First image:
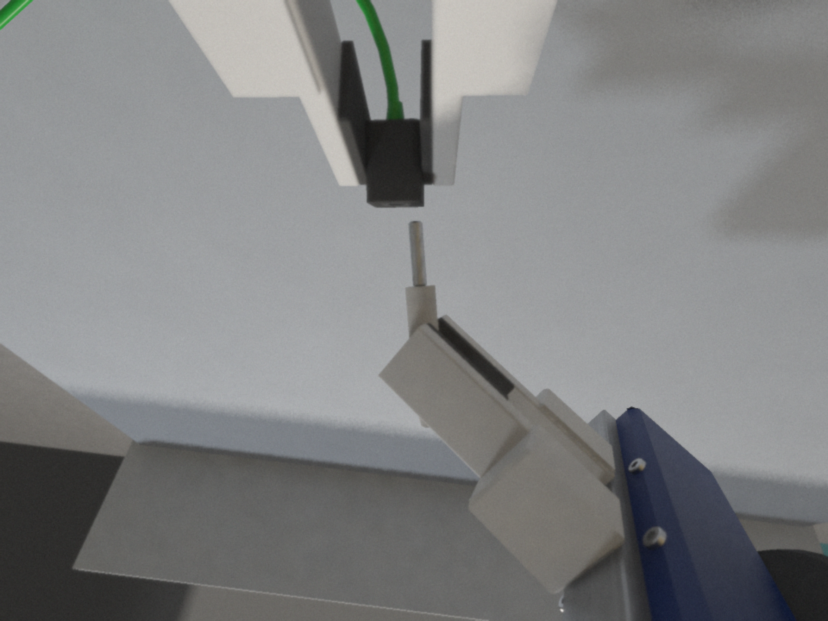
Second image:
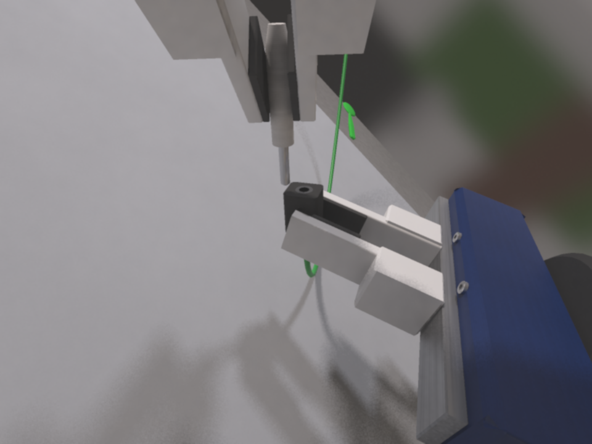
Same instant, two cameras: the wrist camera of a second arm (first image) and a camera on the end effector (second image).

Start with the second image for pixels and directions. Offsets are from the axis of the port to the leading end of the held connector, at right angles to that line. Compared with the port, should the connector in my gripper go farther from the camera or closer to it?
It should go farther from the camera.
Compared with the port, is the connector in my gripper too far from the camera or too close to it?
It's too close to the camera.
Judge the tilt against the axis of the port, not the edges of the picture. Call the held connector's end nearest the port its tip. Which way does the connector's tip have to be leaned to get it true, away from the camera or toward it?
Toward
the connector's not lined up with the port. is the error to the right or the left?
to the left
